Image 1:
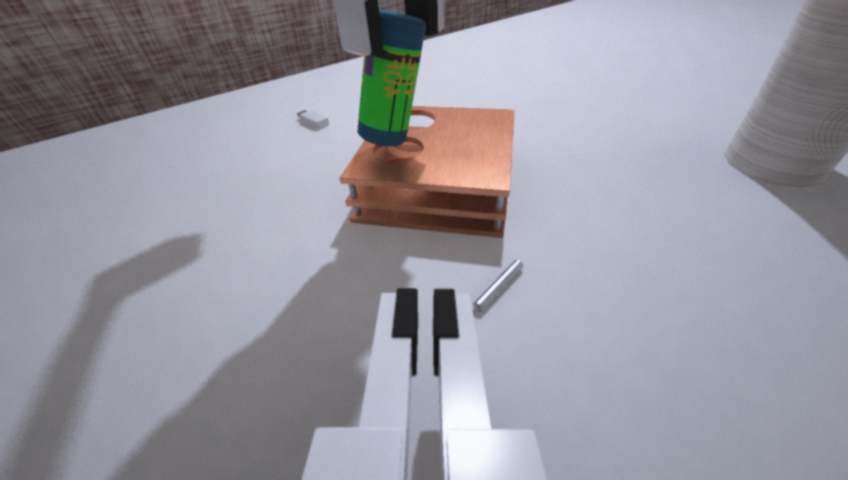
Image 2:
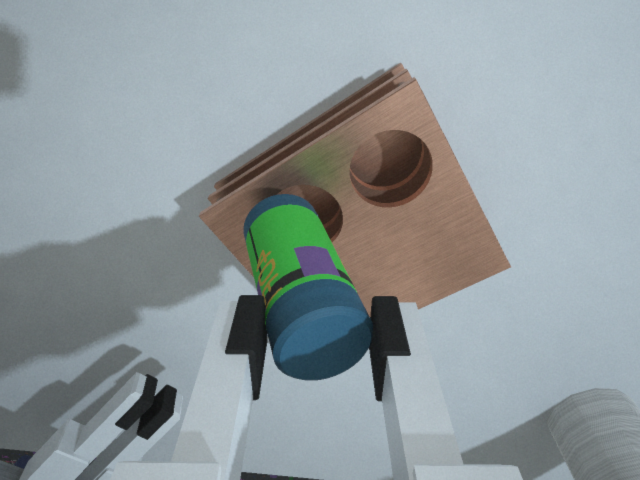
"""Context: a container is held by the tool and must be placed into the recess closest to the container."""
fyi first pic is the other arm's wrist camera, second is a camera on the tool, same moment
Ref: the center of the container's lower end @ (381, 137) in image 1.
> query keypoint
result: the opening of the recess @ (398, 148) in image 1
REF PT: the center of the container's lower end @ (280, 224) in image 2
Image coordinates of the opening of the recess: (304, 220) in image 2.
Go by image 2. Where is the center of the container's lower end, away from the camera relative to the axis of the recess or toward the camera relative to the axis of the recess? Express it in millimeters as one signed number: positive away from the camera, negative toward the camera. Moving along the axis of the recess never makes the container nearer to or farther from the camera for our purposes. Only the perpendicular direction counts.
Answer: -3

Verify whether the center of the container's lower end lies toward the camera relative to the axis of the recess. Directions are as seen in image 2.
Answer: Yes

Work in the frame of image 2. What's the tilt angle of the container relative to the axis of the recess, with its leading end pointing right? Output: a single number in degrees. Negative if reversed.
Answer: -16

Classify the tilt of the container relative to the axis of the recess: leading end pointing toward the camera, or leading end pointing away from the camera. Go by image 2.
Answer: Toward
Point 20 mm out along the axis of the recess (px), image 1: (395, 123)
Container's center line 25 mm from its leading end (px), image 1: (386, 103)
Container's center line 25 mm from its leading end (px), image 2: (291, 255)
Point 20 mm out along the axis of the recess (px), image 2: (303, 240)
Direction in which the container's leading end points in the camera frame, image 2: [-0.27, -0.56, 0.78]
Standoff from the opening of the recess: 12 mm
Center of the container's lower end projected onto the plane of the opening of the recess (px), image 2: (282, 213)
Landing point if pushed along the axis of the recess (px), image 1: (383, 152)
